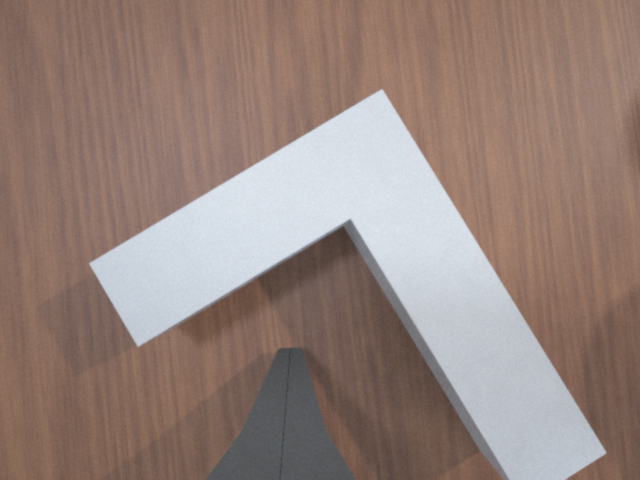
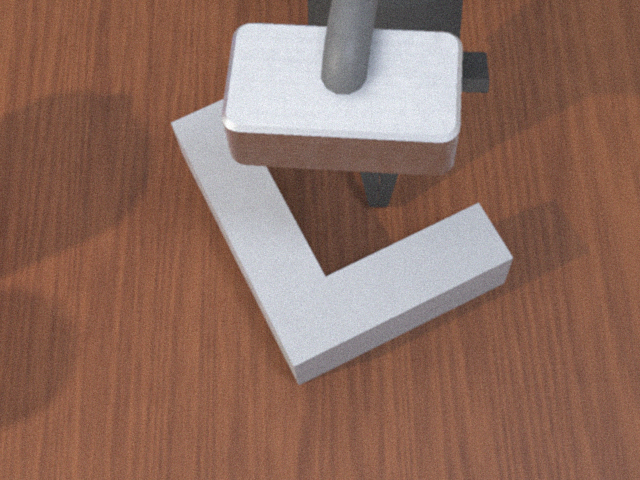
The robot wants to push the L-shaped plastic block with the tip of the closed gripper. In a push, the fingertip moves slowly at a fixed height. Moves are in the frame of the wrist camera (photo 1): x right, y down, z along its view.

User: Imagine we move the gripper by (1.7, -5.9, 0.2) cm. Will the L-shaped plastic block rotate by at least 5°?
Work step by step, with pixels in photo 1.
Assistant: The push goes from (290, 351) to (338, 187).
In photo 1, it goes mostly up.
The center of mass is at (361, 271). Projected to the push's height, it's at (357, 270).
The push's line passes left of the center of mass.
Pushing up, left of the center of mass, turns it clockwise.
Answer: Yes

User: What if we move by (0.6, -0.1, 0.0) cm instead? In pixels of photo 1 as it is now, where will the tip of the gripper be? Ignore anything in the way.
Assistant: (307, 350)

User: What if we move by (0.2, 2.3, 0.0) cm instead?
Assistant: (296, 416)
